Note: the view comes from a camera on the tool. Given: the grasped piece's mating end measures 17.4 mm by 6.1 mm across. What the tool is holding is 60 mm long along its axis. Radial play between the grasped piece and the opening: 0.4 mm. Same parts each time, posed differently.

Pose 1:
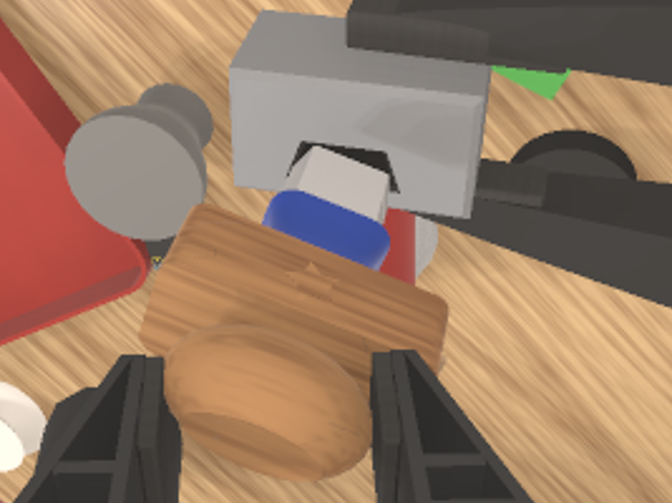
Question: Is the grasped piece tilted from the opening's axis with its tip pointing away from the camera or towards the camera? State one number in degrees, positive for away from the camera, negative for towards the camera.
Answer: 0

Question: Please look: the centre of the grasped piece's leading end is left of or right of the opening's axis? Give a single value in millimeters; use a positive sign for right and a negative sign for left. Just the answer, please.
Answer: 0.9

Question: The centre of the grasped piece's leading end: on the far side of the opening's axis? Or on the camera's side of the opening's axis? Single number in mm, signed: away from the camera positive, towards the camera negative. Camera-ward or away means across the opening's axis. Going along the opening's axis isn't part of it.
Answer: -4.6

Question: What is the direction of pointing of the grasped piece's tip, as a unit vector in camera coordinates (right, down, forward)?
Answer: [0.26, -0.58, 0.77]

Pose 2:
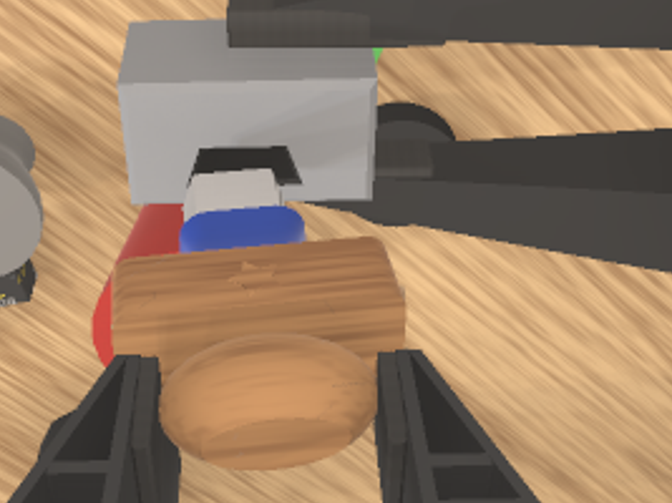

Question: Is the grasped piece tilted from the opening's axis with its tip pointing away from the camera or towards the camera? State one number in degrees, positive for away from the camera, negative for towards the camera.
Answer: 4

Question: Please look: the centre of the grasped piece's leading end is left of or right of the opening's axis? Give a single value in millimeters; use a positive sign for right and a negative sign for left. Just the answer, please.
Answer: -1.9

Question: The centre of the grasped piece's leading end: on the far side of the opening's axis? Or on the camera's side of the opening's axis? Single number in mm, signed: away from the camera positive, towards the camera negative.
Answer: 0.1

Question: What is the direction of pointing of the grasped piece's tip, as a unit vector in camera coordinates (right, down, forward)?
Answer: [-0.12, -0.54, 0.84]

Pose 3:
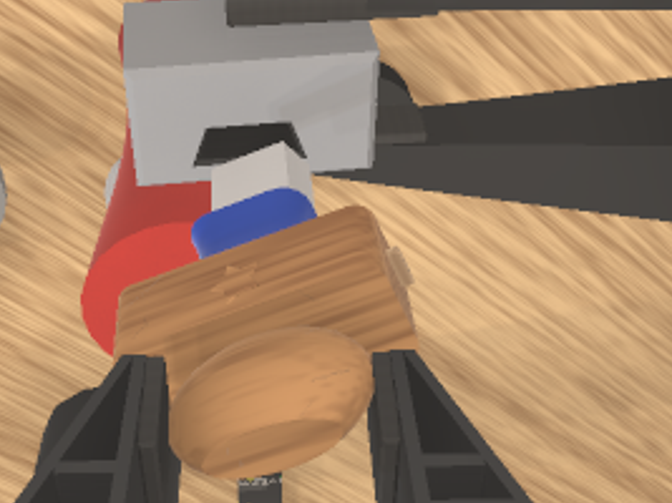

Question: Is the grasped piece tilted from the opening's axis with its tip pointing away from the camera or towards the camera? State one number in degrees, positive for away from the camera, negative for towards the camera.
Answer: 3

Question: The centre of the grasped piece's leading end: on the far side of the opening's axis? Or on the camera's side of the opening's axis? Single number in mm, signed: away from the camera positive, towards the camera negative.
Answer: -2.5

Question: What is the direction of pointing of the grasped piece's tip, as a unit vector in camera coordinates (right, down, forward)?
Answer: [-0.04, -0.60, 0.80]
